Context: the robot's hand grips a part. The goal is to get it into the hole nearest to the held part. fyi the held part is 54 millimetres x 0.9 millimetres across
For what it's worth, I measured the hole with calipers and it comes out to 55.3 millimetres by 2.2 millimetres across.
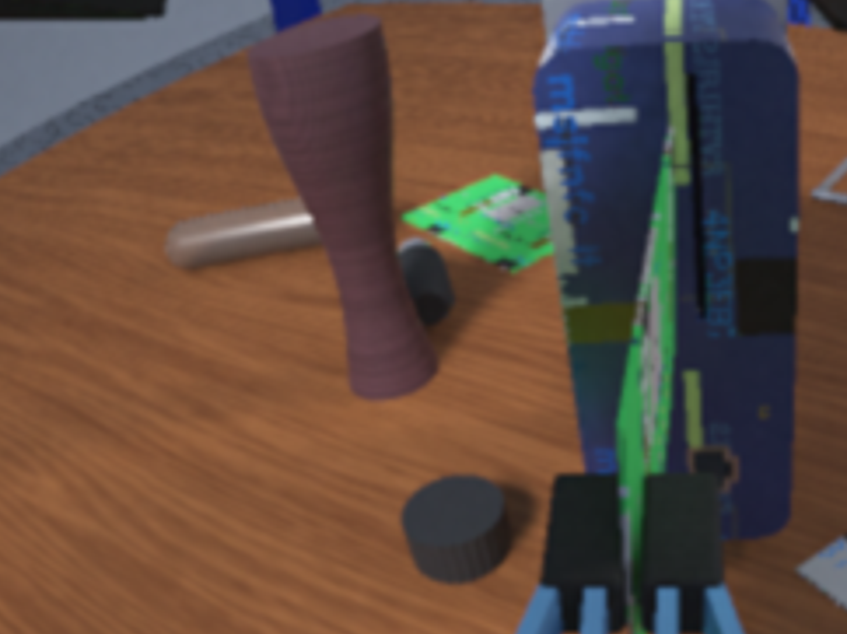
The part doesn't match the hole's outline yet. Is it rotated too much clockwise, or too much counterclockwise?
It's rotated too much clockwise.

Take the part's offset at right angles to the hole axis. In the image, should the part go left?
No

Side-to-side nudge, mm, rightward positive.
5 mm

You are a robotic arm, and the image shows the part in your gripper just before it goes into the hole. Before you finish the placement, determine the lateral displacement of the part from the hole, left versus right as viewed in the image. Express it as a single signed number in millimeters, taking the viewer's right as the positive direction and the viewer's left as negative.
-5 mm

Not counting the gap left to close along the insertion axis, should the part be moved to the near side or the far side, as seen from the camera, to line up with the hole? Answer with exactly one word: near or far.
near

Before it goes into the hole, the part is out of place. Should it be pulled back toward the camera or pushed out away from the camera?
Pulled back

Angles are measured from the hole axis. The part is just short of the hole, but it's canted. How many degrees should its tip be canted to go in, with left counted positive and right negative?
+3.7°
